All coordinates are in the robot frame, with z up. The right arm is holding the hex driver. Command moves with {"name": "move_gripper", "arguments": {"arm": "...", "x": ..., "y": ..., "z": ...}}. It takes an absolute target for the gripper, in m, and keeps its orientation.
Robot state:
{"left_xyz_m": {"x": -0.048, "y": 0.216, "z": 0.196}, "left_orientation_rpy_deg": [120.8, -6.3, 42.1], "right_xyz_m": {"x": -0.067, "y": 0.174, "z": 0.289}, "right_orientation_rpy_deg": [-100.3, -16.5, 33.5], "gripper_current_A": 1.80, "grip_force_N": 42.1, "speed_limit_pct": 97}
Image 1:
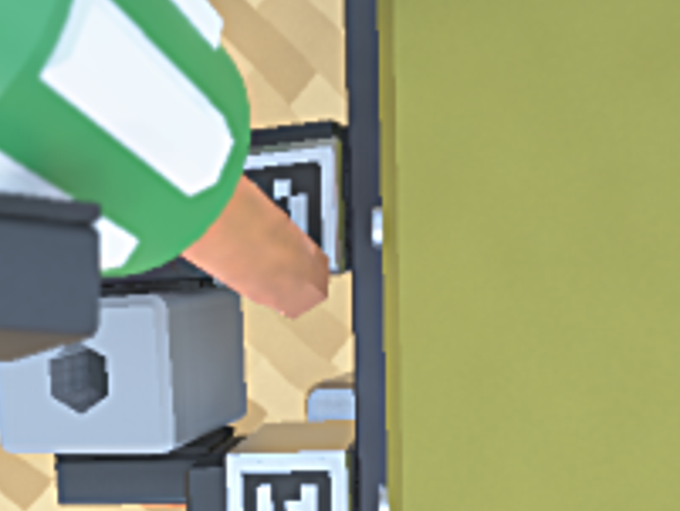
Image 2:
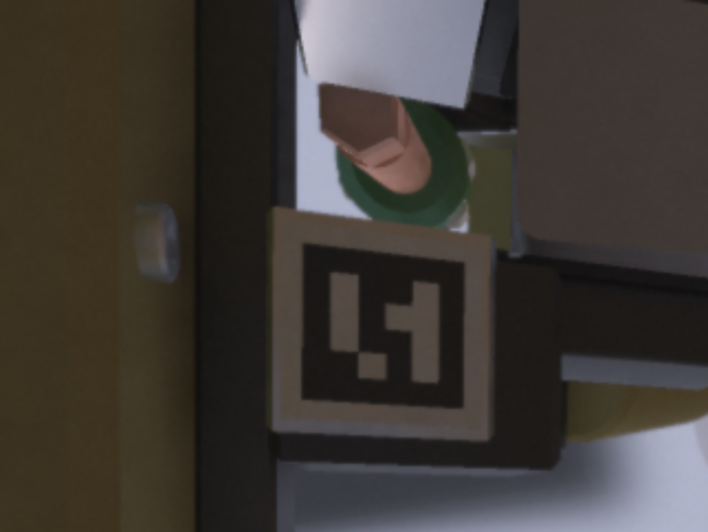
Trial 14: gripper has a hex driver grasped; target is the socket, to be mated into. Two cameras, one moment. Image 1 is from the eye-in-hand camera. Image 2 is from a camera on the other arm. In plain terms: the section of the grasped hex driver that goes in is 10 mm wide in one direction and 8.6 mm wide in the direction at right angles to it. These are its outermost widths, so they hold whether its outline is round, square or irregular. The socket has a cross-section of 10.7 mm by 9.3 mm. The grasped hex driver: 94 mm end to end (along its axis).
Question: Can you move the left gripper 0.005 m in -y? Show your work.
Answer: Now at {"x": -0.048, "y": 0.216, "z": 0.196}
Move by {"x": 0.000, "y": -0.005, "z": 0.000}
x: -0.048 + 0.000 = -0.048
y: 0.216 - 0.005 = 0.211
z: 0.196 + 0.000 = 0.196
Answer: {"name": "move_gripper", "arguments": {"arm": "left", "x": -0.048, "y": 0.211, "z": 0.196}}
